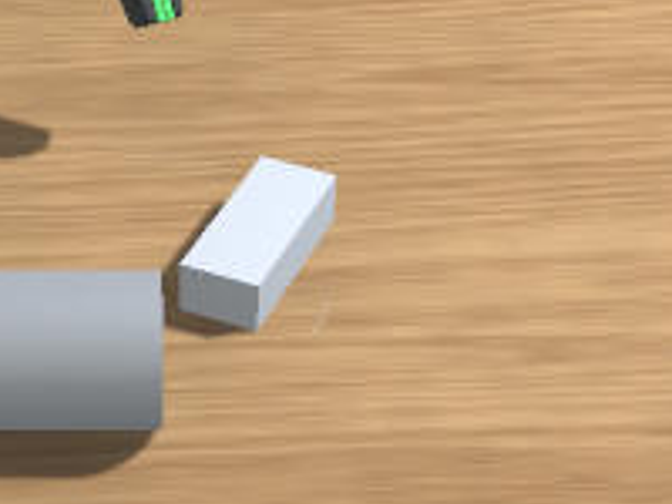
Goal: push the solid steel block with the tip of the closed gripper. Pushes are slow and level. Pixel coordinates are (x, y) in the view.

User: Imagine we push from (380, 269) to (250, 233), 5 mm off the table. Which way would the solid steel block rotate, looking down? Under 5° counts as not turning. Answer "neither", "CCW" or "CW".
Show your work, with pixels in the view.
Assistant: In the view, it goes mostly left.
The center of mass is at (259, 240). Projected to the push's height, it's at (259, 248).
The push's line passes above the center of mass.
Pushing left, above the center of mass, turns it counterclockwise.
Answer: CCW
